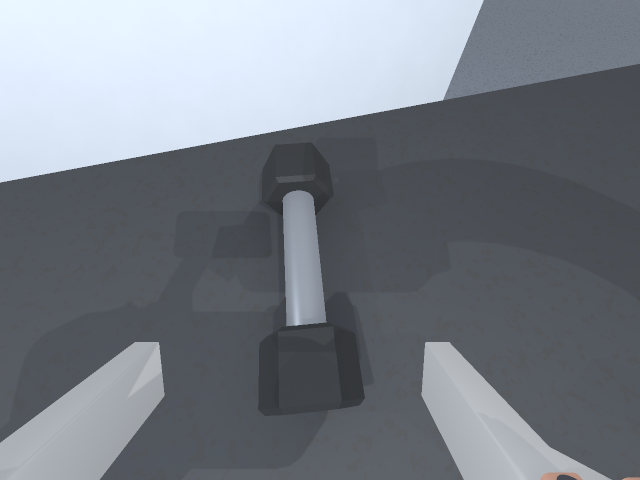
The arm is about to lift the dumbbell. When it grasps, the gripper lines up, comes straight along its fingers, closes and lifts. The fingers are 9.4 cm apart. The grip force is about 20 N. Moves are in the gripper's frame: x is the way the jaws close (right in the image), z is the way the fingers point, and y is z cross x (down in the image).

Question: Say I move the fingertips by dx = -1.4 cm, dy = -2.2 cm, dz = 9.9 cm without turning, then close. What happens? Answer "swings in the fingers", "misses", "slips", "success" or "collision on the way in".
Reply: success

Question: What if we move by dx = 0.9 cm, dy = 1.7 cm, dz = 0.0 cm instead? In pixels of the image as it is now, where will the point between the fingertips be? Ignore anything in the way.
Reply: (318, 411)

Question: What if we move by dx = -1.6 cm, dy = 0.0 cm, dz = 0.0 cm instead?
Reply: (248, 369)

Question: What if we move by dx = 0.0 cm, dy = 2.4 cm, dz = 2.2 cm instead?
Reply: (298, 386)
